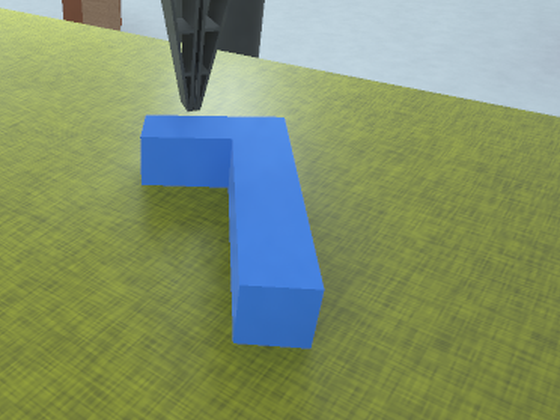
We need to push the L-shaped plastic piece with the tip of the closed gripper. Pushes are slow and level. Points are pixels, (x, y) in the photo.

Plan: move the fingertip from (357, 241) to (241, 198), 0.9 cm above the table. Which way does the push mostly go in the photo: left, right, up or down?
left

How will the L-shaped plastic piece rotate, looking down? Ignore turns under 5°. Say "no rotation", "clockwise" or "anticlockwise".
no rotation
